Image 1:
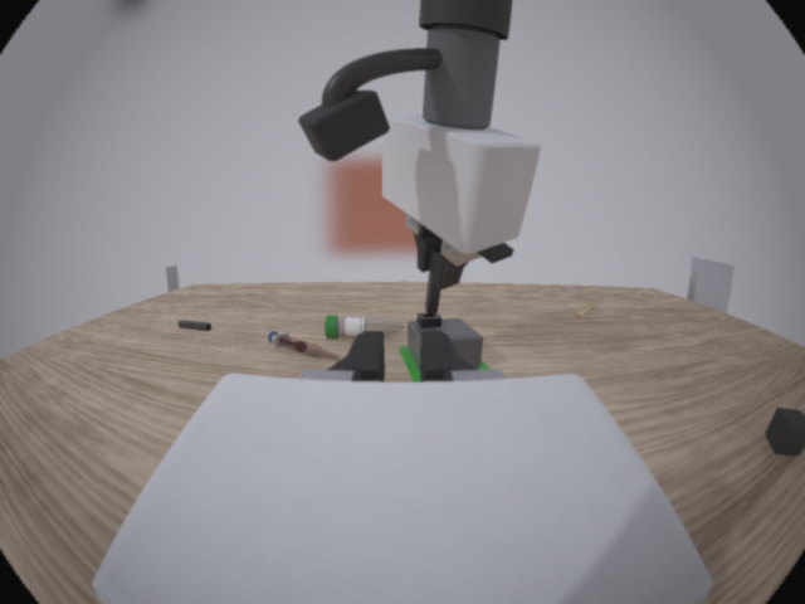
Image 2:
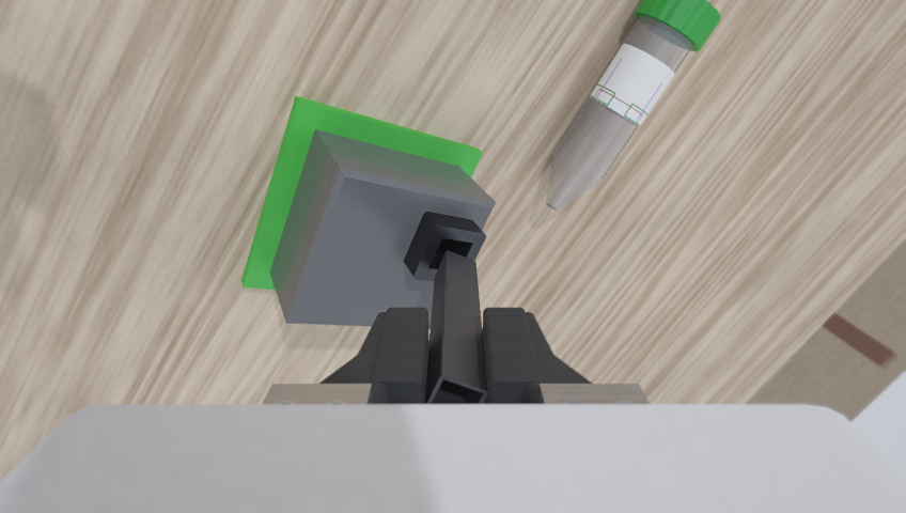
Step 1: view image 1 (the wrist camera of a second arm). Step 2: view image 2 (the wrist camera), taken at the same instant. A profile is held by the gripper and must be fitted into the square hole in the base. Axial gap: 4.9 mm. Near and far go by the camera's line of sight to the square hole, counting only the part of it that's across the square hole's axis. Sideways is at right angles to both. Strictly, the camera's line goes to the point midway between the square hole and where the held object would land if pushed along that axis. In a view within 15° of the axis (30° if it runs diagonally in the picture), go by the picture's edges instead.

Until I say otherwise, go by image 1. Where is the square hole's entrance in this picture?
(429, 315)

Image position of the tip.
(431, 310)

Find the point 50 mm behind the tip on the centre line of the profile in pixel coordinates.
(437, 264)

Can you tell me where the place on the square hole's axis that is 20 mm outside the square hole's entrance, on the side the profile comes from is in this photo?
(429, 293)

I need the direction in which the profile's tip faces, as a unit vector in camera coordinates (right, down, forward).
[-0.04, 0.73, 0.68]

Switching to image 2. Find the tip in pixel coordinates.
(455, 270)

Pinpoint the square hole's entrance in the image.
(450, 256)

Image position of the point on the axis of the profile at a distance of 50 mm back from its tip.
(455, 363)

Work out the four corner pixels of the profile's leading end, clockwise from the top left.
(446, 249), (477, 262), (463, 289), (433, 277)

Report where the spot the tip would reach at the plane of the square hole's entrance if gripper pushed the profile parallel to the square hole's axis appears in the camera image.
(448, 261)

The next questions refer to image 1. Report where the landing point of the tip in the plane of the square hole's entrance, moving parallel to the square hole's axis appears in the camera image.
(430, 315)

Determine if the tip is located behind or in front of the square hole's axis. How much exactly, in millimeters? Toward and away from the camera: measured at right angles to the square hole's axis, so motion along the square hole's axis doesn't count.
behind, 1 mm

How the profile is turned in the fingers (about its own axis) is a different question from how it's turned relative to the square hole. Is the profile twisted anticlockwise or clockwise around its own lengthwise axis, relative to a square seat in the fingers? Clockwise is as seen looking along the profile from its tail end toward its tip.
clockwise

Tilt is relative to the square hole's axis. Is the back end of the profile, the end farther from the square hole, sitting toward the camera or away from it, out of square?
Toward the camera

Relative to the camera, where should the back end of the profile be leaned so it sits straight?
Away from the camera

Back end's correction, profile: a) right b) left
b

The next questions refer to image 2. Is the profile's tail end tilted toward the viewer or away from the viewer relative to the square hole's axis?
toward

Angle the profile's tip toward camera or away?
toward
